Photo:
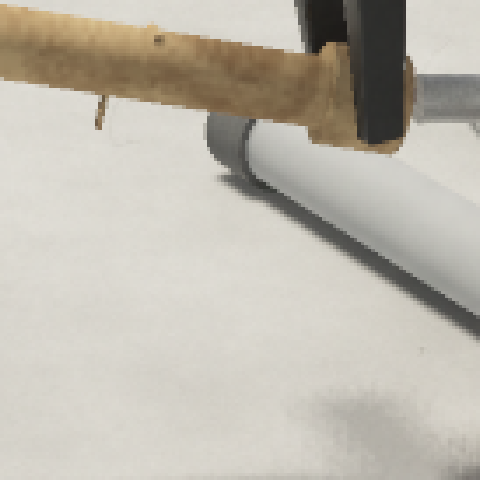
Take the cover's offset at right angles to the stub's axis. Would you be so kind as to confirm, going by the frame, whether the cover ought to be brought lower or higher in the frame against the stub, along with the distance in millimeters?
Higher, 1 mm

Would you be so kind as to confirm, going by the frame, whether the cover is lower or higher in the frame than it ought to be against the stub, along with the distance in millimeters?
Lower, 1 mm

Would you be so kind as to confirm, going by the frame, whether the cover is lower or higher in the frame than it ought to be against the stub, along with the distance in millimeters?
Lower, 1 mm

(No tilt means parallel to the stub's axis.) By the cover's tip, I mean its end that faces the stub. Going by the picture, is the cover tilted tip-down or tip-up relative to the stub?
tip-down
